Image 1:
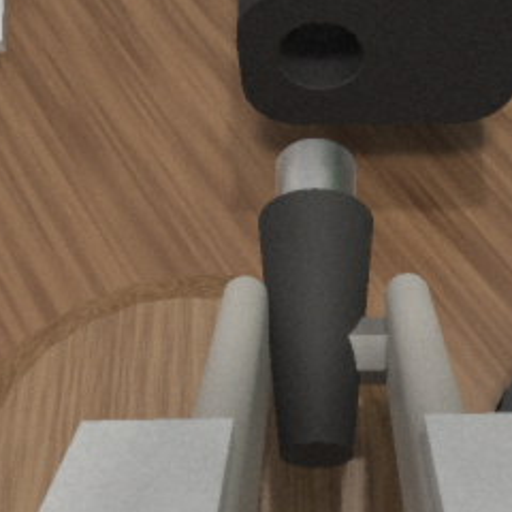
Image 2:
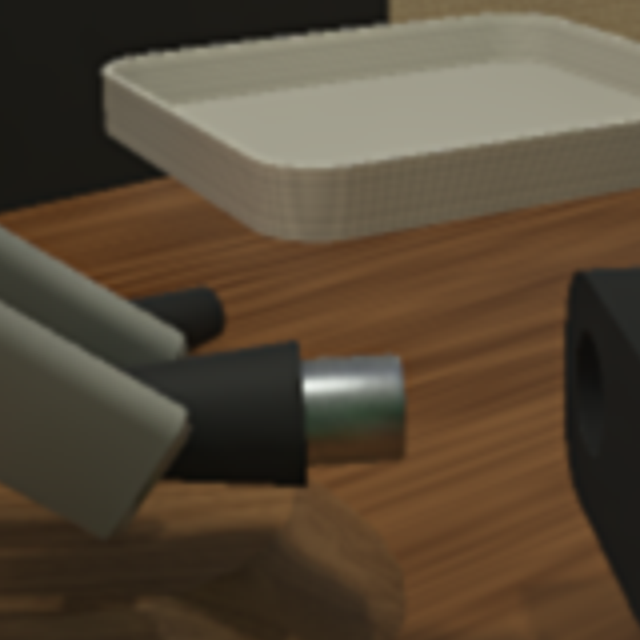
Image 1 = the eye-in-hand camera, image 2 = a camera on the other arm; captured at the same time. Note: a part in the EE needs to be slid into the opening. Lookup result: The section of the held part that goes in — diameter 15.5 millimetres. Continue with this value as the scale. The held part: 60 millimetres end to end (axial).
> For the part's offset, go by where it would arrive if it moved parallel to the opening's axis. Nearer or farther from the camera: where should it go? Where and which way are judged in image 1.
nearer
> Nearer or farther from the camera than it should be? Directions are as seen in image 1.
farther
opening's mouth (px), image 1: (320, 57)
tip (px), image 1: (315, 164)
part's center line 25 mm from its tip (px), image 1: (316, 272)
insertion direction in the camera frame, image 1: [-0.02, -0.88, 0.48]
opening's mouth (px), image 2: (589, 392)
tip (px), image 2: (400, 407)
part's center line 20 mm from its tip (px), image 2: (262, 416)
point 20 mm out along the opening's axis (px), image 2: (454, 401)
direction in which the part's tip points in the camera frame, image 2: [0.99, -0.05, 0.13]
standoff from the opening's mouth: 27.7 mm
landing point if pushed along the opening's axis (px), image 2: (587, 395)
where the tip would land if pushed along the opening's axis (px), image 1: (315, 61)
